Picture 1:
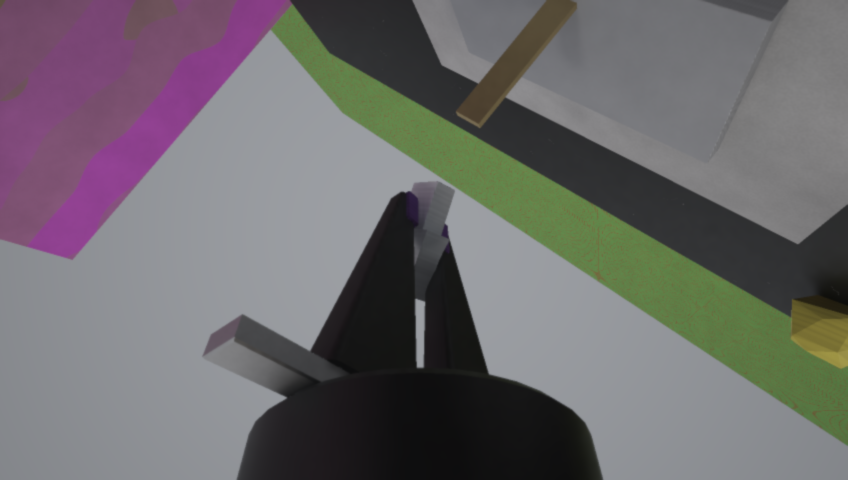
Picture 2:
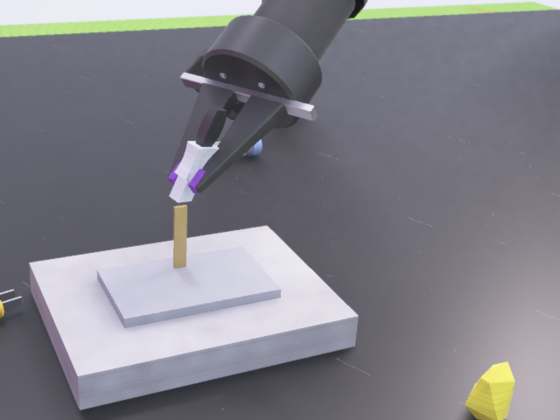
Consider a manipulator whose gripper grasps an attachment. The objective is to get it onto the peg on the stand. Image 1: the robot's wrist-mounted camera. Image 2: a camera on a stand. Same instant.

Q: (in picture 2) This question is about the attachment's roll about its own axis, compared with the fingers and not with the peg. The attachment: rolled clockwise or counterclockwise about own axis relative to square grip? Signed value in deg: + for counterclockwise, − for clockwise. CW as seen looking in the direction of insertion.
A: 3
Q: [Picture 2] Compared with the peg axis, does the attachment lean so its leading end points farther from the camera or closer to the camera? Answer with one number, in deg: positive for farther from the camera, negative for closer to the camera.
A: -2
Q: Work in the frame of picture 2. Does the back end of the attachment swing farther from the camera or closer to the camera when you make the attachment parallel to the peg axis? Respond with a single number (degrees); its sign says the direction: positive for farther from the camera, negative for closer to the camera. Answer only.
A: -2
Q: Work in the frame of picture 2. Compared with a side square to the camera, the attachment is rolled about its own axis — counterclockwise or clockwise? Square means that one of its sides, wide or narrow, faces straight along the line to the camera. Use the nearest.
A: Clockwise
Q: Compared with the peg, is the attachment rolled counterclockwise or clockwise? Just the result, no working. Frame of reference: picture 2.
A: Counterclockwise
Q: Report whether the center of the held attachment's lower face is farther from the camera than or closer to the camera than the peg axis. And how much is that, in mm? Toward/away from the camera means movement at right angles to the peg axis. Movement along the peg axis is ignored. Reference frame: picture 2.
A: Closer, 28.9 mm
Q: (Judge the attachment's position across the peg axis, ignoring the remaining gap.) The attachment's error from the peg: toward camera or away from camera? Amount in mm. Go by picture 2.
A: Toward camera, 28.9 mm.
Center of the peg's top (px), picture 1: (467, 119)
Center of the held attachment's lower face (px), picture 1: (434, 186)
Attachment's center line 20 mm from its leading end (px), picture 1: (418, 235)
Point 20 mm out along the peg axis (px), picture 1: (428, 167)
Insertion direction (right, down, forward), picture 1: [0.63, -0.78, 0.06]
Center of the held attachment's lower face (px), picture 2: (180, 198)
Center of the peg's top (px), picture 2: (180, 206)
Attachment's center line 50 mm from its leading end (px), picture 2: (208, 135)
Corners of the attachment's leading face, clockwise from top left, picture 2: (168, 196), (182, 194), (191, 201), (178, 202)
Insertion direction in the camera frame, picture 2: [-0.06, 0.91, 0.42]
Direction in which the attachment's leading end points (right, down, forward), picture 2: [-0.41, 0.86, 0.31]
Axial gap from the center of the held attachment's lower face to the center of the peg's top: 19.1 mm
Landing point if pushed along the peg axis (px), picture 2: (180, 223)
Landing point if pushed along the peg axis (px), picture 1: (465, 147)
